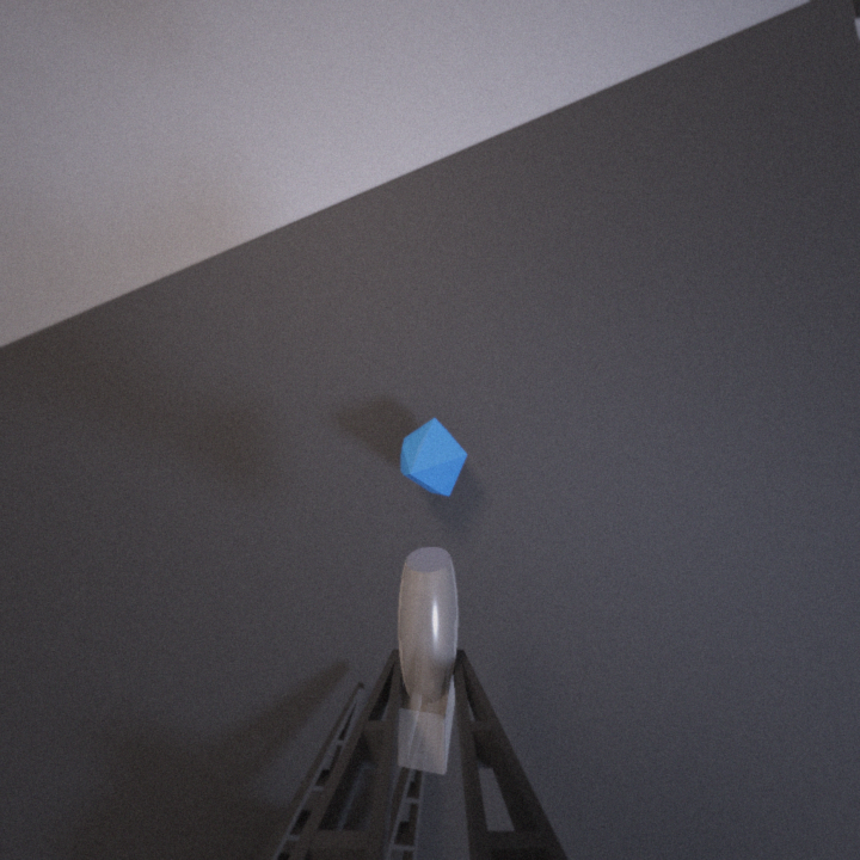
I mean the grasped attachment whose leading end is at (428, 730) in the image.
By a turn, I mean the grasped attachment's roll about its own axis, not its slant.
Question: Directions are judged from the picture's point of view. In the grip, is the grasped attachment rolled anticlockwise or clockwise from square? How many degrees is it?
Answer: 10.6° clockwise
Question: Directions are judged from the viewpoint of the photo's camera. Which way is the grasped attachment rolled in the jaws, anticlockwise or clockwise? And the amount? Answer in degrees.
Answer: 10.6° clockwise
